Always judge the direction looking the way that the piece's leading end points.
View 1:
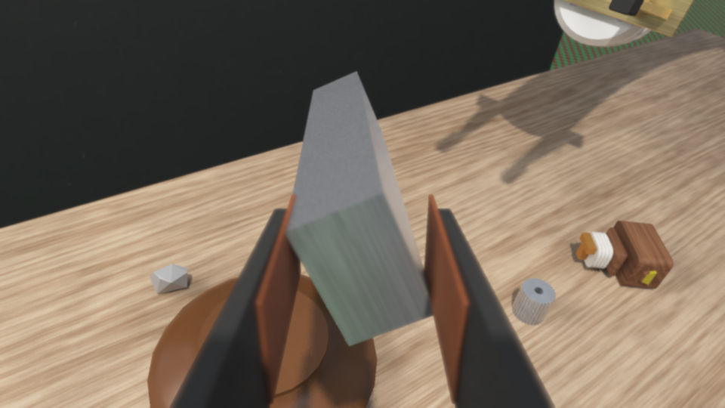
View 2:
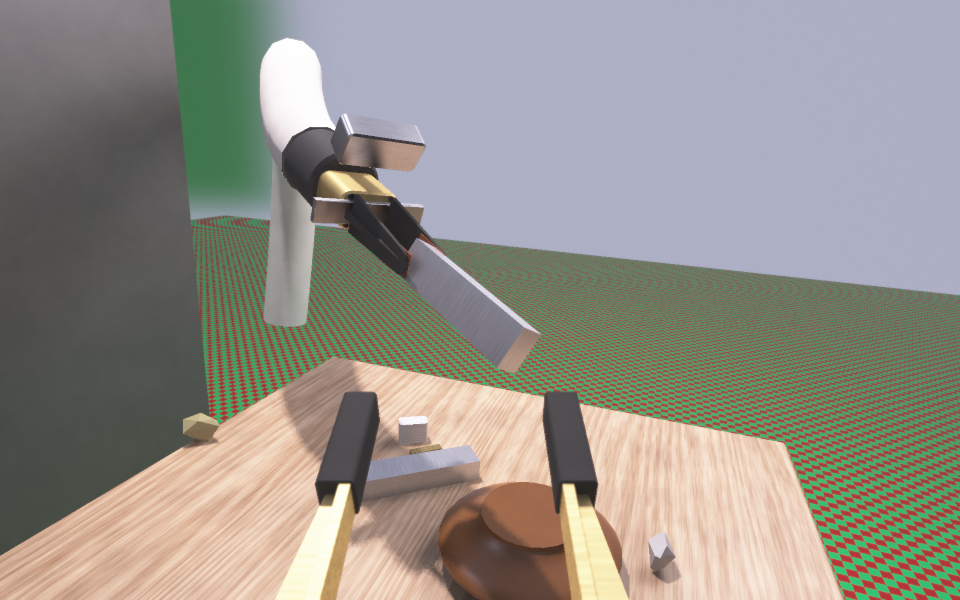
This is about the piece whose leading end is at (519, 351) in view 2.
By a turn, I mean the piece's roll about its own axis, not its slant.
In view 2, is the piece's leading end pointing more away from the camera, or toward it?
toward

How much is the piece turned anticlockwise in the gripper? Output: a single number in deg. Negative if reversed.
23
